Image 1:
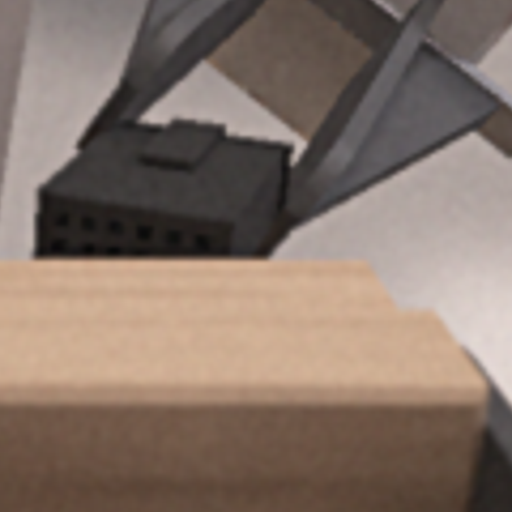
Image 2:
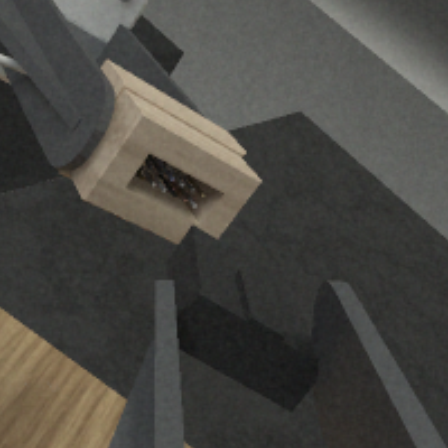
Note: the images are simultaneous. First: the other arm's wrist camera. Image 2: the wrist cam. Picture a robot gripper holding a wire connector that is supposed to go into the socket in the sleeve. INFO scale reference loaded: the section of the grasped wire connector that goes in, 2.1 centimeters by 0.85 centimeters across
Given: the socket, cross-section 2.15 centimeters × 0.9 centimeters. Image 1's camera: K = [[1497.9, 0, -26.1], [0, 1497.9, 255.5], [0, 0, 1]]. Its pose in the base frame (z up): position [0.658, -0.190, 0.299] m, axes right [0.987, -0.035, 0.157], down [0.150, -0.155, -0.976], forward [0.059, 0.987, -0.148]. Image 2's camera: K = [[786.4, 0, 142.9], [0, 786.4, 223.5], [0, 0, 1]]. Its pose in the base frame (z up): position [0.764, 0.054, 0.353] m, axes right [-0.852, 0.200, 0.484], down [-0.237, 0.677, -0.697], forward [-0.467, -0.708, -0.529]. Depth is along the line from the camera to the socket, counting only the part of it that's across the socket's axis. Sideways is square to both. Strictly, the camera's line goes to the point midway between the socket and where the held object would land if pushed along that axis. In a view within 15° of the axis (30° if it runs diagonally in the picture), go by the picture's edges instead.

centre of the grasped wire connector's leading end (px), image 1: (129, 244)
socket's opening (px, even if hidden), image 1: (144, 383)
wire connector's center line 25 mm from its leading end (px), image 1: (187, 176)
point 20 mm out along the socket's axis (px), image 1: (122, 290)
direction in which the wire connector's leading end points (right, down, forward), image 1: [-0.36, 0.32, -0.87]
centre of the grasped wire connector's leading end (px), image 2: (228, 271)
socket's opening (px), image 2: (176, 190)
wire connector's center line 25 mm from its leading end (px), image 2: (243, 338)
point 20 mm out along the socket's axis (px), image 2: (210, 239)
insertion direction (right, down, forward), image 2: [-0.30, -0.51, 0.81]
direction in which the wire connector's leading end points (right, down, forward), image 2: [0.01, -0.35, 0.94]
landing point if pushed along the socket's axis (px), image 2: (169, 187)
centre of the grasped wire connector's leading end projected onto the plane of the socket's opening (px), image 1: (166, 382)
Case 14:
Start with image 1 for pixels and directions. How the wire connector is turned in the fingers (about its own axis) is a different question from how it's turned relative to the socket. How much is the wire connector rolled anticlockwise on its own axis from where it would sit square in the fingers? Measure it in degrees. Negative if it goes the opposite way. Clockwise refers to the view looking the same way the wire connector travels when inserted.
-32
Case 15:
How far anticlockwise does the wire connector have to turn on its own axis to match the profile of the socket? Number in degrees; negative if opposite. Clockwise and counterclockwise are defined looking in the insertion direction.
-2
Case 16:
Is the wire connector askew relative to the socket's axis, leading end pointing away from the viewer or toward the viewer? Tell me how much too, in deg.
toward, 7 degrees
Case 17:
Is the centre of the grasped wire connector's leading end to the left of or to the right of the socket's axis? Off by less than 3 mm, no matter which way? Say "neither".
neither
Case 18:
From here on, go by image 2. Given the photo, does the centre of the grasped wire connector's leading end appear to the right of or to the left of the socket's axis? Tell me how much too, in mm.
left, 0.7 mm
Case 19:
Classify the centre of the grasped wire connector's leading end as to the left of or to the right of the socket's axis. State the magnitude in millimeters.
left, 0.7 mm
